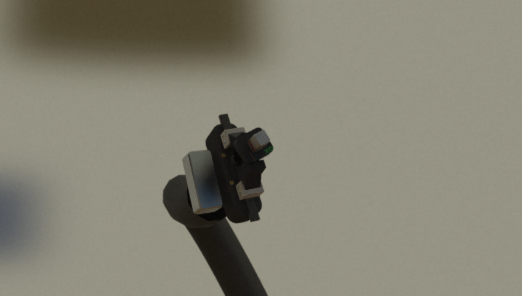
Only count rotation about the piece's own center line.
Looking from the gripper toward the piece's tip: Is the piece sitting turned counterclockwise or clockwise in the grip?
Clockwise
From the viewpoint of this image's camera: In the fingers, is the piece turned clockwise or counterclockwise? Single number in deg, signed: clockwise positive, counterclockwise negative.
-17
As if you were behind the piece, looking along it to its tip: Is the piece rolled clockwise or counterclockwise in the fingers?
Clockwise
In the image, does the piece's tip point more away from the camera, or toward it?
Toward
